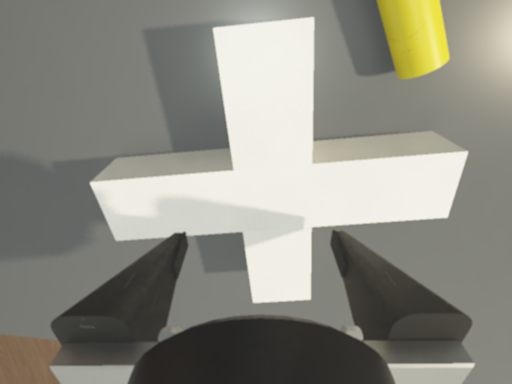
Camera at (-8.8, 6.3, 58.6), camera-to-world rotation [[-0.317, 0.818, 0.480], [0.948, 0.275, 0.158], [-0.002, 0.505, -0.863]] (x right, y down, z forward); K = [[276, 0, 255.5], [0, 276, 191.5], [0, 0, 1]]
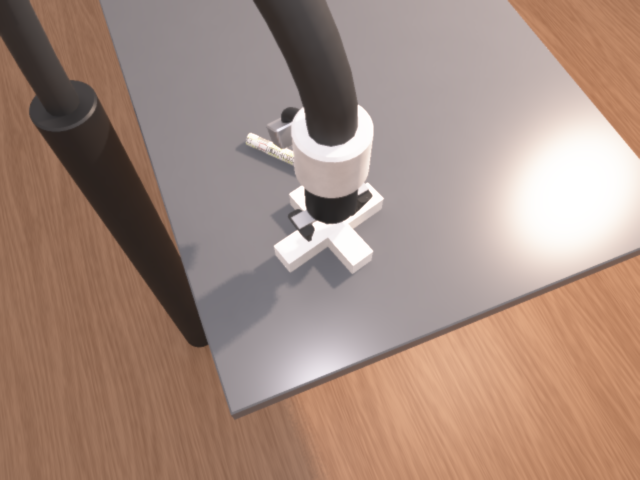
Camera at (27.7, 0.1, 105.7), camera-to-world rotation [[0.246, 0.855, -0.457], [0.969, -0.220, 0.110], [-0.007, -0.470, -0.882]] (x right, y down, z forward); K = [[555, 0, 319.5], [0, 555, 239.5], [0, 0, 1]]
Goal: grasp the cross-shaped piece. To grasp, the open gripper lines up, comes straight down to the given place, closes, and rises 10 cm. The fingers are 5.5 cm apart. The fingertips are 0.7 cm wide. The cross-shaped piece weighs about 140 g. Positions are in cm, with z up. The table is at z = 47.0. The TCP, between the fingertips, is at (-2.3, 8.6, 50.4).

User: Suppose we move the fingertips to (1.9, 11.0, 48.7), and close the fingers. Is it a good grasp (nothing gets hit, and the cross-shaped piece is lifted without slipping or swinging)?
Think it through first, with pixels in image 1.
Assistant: Open fingertips: (223, 288) and (328, 287)
Their height above the table: 1.7 cm
Way in: clear.
The fingers overlap it by 0.7 cm from their tips.
Width at the pads: 2.8 cm
Once gripped, the pads press on it head-on.
Weight: about 140 g
Center of mass: (273, 186), 5.9 cm horizontally from the middle of where it's gripped
The pads can hold that.
Answer: Yes.
